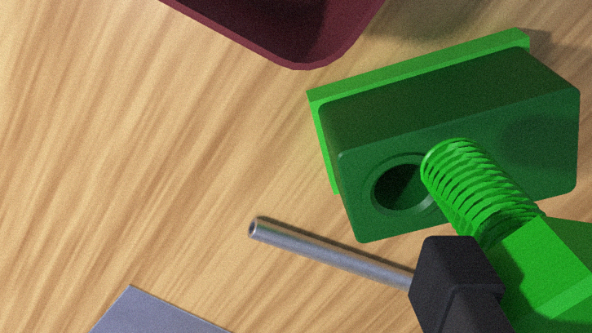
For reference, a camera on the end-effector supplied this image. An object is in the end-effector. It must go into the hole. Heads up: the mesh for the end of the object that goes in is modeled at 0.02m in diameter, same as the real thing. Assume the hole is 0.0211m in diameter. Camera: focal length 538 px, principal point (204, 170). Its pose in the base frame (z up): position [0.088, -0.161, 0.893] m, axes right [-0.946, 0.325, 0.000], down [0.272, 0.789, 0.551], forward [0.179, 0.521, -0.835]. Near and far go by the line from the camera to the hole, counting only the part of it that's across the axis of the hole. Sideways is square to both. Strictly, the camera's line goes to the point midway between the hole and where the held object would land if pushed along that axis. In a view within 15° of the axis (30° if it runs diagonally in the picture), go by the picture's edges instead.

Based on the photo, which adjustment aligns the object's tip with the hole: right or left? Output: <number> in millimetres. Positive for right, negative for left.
-17.0
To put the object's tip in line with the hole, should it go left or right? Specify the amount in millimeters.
left, 17.0 mm
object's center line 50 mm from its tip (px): (543, 279)
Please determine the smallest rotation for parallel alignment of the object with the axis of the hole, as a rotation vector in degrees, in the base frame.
[-1, 2, 0]
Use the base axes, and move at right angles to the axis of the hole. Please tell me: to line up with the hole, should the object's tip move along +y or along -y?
+y
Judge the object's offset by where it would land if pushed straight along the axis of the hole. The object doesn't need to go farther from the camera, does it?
Yes, it does.
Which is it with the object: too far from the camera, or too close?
Too close to the camera, 20.9 mm.
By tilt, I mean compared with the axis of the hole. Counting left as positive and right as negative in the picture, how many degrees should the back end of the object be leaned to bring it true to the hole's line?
2°
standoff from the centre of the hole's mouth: 23.5 mm
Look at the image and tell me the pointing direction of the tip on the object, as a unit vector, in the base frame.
[0.03, 0.02, -1.00]
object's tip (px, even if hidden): (451, 164)
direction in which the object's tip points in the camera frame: [-0.02, -0.53, 0.85]
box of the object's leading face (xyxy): [421, 137, 481, 188]
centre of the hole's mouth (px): (404, 190)
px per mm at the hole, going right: 2.8
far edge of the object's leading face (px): (462, 183)
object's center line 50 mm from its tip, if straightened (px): (535, 283)
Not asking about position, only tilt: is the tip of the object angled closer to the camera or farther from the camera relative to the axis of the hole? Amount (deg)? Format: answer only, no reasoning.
farther, 1 deg
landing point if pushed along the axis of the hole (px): (424, 126)
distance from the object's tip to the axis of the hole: 26.9 mm
